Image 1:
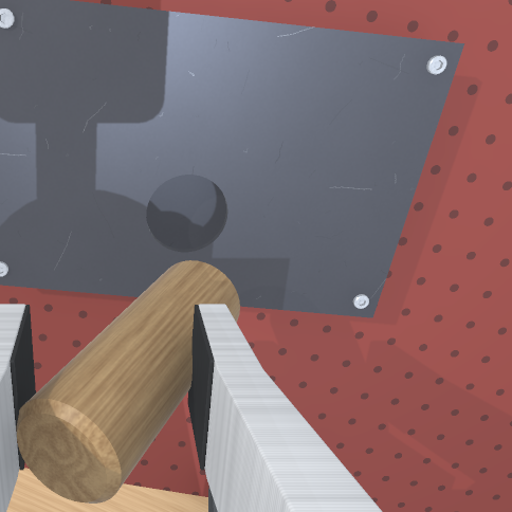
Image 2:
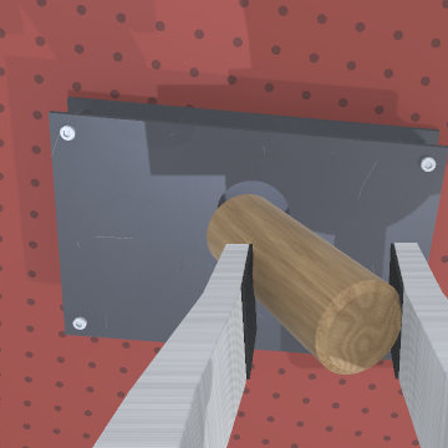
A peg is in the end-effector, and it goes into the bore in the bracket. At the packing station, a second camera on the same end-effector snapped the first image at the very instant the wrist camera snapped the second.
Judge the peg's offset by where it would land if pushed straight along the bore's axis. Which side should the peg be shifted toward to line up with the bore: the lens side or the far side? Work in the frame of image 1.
the lens side

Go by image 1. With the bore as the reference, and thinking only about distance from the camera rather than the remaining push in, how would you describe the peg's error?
Further from the camera than the target

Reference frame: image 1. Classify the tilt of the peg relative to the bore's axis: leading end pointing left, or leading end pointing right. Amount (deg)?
Right, 29°

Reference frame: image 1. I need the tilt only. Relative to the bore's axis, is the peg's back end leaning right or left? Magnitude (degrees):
Left, 29°
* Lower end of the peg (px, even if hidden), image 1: [200, 297]
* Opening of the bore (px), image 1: [186, 214]
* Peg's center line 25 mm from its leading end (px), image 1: [154, 350]
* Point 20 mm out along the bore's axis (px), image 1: [196, 240]
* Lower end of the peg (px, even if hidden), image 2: [241, 229]
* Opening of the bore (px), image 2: [253, 214]
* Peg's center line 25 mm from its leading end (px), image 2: [284, 264]
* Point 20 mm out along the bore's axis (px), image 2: [247, 243]
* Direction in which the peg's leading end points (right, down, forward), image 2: [-0.49, -0.33, 0.81]
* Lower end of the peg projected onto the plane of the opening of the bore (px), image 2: [251, 185]
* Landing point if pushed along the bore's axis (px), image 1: [185, 247]

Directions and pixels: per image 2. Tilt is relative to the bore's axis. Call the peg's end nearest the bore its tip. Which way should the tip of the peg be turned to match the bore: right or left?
Right

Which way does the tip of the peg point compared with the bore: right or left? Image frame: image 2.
Left
